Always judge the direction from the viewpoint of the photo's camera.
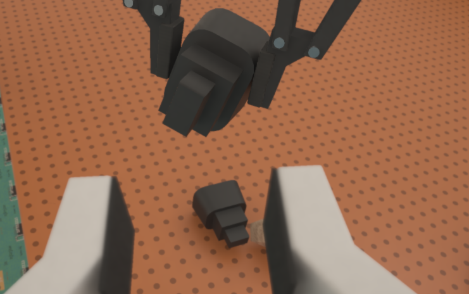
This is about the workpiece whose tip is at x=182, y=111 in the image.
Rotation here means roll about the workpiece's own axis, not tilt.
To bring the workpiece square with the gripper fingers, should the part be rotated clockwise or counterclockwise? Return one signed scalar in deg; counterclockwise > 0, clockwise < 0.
13
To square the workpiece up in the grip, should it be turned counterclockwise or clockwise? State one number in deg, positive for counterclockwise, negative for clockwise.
13
